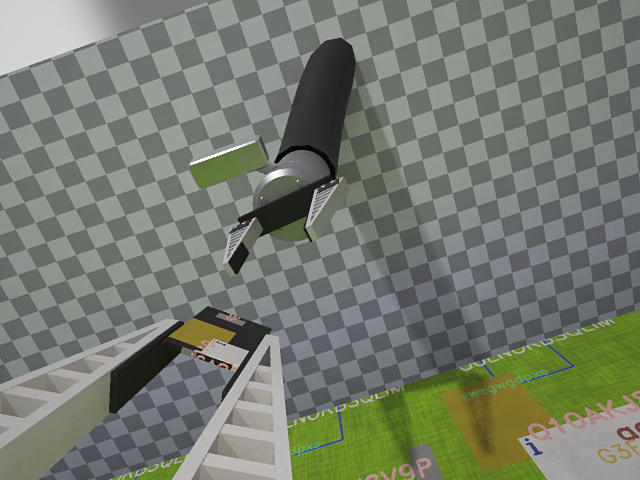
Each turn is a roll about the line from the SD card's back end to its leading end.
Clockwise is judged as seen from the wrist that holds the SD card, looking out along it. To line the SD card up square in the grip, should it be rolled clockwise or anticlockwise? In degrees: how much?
11° anticlockwise
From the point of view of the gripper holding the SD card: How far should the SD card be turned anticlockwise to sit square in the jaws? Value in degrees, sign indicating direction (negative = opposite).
11
